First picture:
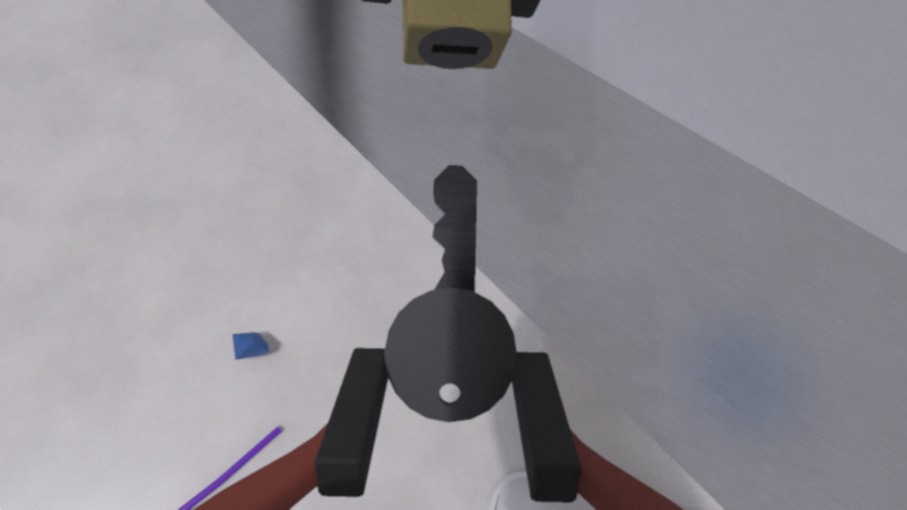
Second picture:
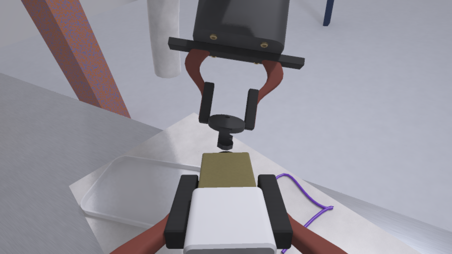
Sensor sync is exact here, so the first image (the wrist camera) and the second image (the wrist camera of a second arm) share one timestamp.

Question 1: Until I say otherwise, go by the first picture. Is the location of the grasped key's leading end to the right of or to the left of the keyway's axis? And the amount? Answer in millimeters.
left, 0.7 mm
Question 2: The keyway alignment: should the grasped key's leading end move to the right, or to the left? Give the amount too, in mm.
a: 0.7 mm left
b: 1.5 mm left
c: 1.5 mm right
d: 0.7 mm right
d
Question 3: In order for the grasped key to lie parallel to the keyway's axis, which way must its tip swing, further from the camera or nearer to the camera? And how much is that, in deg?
further, 1°
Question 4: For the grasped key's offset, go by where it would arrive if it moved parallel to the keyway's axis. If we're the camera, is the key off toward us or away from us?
away from us
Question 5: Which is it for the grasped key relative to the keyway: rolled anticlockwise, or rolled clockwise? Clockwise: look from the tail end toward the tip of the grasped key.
anticlockwise
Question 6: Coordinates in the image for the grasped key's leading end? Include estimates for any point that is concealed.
[455, 167]
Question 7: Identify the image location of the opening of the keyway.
[455, 49]
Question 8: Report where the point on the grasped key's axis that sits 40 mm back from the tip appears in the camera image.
[450, 370]
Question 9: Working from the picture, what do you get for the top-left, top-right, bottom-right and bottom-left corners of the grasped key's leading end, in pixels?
[448, 164], [462, 165], [461, 169], [448, 168]
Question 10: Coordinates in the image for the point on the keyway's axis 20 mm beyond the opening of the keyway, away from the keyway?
[458, 146]
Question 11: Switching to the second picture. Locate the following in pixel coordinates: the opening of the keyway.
[225, 165]
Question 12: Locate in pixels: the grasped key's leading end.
[225, 148]
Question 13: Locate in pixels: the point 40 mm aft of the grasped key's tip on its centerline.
[226, 121]
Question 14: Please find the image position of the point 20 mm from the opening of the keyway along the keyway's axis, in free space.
[224, 144]
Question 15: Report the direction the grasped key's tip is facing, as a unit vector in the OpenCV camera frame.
[-0.03, 0.39, -0.92]
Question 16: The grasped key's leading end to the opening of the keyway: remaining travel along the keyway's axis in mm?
23.0 mm
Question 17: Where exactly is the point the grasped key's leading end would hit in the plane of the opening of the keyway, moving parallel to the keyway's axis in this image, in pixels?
[226, 172]
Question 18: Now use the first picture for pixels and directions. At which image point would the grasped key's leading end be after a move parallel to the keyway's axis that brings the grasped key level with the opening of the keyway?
[452, 59]
